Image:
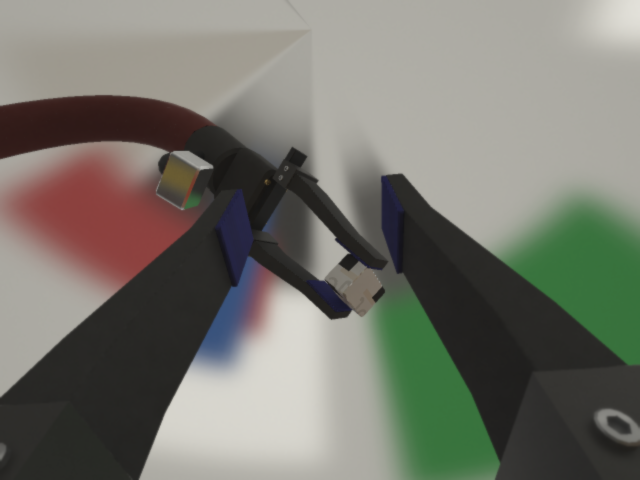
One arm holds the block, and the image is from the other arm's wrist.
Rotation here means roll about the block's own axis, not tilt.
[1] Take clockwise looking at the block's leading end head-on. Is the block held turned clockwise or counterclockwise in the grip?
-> Clockwise
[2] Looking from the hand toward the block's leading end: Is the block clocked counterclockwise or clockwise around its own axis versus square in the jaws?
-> Counterclockwise
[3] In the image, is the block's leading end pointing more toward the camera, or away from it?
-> Toward
